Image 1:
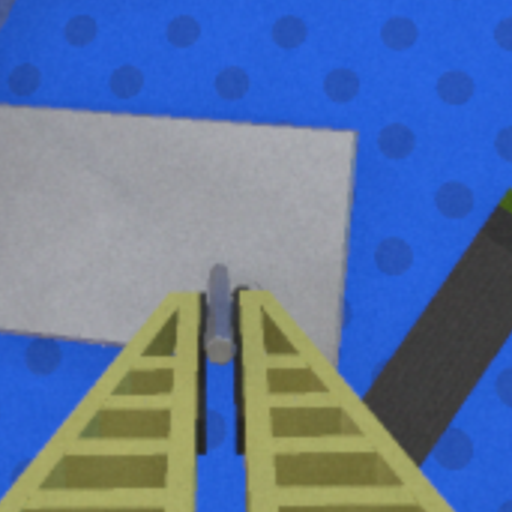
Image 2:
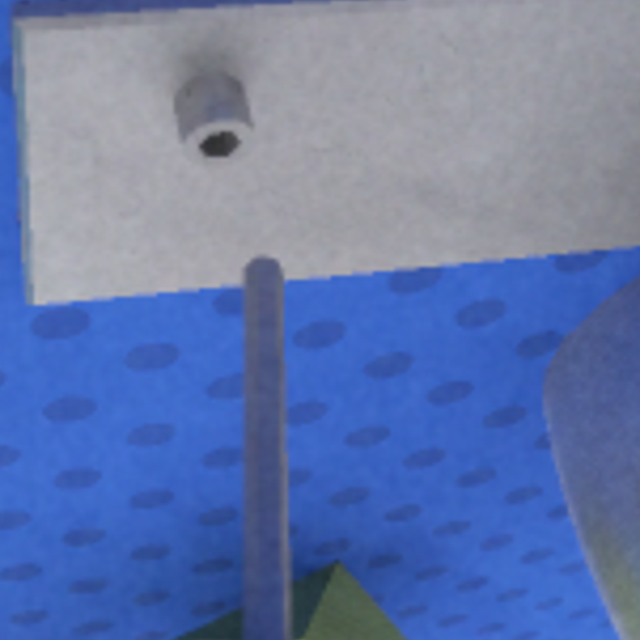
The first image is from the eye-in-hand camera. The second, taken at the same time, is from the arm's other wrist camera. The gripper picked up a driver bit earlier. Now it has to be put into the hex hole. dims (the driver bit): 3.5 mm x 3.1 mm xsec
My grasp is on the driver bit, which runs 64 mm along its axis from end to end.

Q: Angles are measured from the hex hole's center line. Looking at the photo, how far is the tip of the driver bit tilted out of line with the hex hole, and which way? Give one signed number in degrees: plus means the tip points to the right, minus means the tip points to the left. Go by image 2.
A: 8°
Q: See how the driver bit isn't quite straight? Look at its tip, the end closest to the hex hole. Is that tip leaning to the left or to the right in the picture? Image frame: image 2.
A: Right
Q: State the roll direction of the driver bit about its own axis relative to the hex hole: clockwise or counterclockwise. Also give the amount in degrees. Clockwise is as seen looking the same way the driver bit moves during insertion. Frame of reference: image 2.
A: Unclear from this view: probably between 18 deg clockwise and 17 deg counterclockwise. I'd look again from closer, or from another side.
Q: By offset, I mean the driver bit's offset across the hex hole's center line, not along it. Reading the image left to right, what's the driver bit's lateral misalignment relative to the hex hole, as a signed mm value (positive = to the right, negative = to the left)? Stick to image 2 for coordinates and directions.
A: +1.4 mm
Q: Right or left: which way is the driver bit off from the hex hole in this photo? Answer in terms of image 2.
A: It's off to the right.
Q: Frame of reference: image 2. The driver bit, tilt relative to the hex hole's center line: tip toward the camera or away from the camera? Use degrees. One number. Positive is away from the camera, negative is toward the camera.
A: +17
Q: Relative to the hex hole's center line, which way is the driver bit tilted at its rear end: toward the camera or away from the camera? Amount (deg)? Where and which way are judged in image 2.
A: Toward, 17 deg
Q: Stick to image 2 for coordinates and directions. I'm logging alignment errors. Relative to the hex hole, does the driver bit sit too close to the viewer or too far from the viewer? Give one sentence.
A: It sits too far from the viewer.
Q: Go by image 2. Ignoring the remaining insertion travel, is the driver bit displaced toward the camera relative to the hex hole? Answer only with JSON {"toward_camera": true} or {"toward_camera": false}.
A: {"toward_camera": false}
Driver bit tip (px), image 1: (219, 273)
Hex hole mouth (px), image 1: (241, 295)
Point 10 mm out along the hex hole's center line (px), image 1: (231, 288)
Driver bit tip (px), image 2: (263, 268)
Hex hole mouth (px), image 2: (219, 144)
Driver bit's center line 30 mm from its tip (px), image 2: (266, 532)
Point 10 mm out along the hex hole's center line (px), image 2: (240, 236)
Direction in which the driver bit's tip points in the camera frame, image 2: [-0.03, -0.79, 0.62]
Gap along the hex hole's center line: 12.2 mm
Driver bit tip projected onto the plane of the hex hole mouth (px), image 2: (238, 157)
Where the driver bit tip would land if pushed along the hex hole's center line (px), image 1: (231, 282)
